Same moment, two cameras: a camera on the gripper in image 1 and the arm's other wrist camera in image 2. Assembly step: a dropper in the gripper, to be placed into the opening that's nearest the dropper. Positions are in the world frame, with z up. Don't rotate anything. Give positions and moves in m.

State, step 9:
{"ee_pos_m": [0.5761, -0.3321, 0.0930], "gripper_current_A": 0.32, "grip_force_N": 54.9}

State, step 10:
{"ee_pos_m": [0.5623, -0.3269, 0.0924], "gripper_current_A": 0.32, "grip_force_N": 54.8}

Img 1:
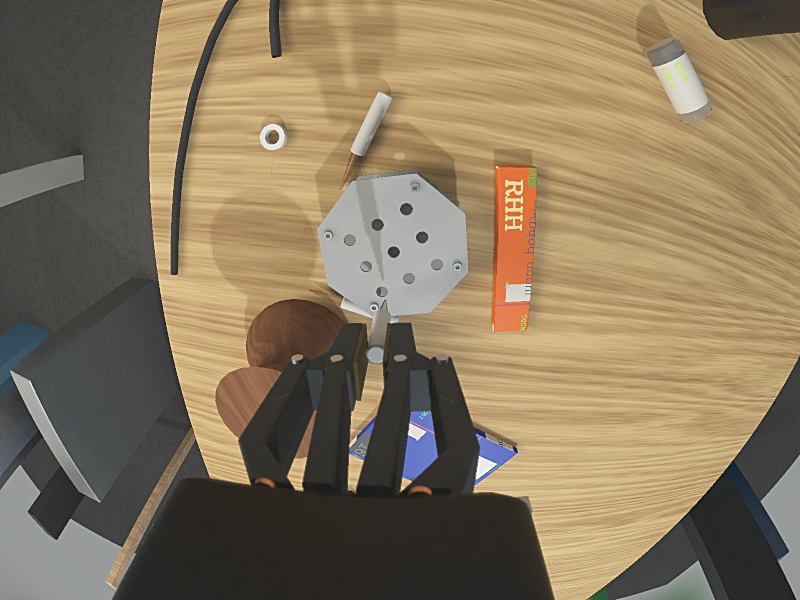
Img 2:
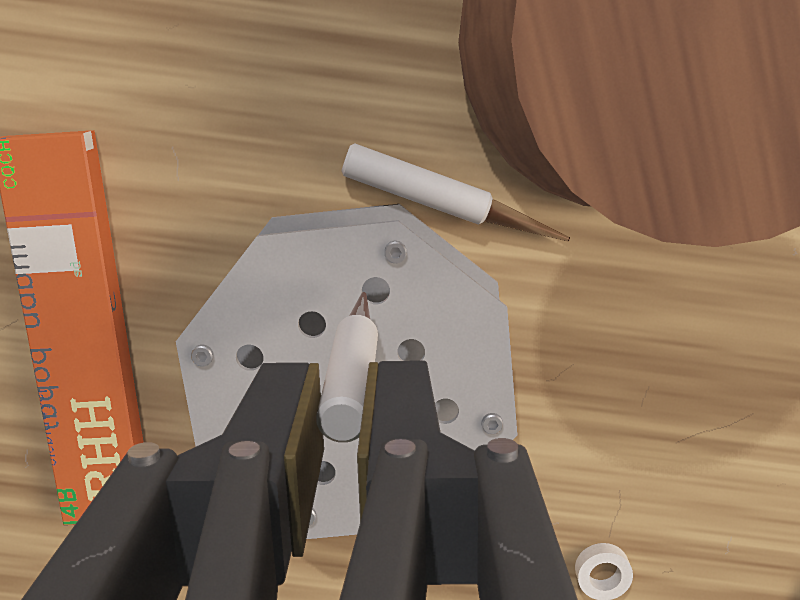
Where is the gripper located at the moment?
[0.5623, -0.3269, 0.0924]
